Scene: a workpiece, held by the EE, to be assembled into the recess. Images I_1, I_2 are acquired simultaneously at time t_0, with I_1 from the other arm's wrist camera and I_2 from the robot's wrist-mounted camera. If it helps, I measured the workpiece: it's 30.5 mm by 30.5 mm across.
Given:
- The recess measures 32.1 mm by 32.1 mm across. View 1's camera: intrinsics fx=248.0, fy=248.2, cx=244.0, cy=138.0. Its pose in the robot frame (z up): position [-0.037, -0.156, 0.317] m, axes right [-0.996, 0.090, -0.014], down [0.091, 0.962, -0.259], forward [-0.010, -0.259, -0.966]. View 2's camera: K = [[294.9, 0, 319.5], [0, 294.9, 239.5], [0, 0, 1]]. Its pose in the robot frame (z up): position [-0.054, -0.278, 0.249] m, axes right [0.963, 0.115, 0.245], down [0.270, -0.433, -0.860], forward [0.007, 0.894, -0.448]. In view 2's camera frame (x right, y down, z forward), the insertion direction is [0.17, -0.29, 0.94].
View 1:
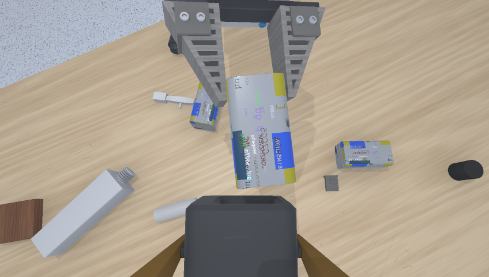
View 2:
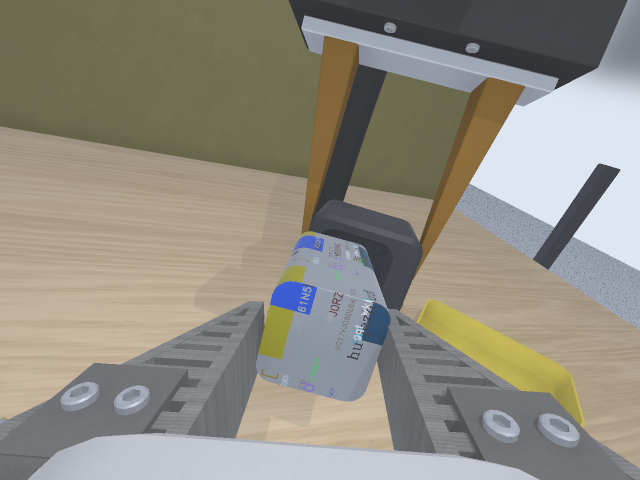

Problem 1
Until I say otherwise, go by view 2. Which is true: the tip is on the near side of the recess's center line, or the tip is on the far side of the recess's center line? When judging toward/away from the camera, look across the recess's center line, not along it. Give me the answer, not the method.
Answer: near side

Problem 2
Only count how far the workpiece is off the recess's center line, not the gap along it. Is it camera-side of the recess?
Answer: Yes.

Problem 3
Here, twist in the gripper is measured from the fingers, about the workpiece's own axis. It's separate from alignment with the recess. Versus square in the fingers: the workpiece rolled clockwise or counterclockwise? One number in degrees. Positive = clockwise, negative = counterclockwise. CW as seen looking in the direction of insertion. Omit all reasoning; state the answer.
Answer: 12.7

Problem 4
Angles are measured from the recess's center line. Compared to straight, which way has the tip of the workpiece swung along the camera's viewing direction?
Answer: Away from the camera

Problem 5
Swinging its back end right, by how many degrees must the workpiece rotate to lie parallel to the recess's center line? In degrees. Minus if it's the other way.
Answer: -6.1

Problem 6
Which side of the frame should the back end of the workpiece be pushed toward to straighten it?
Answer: Left

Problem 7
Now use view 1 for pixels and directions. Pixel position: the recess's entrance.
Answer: (247, 199)

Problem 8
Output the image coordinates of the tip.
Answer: (264, 182)

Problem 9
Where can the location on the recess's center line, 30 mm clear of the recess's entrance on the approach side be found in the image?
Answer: (247, 144)

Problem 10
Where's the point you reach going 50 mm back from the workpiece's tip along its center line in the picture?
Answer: (254, 92)

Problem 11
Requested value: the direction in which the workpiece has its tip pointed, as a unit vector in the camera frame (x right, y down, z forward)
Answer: [0.11, 0.99, -0.06]

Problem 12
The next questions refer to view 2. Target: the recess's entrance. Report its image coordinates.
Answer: (347, 271)

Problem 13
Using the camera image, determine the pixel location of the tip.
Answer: (326, 270)

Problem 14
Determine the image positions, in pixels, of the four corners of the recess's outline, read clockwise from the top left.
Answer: (323, 229), (392, 250), (370, 310), (306, 289)

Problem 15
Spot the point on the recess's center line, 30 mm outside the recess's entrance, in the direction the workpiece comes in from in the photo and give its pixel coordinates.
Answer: (341, 302)

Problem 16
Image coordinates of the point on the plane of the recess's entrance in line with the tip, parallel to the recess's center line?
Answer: (329, 262)

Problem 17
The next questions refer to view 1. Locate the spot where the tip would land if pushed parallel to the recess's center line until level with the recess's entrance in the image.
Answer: (264, 199)

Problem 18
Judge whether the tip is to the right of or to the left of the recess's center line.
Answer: right

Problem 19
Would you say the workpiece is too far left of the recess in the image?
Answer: No
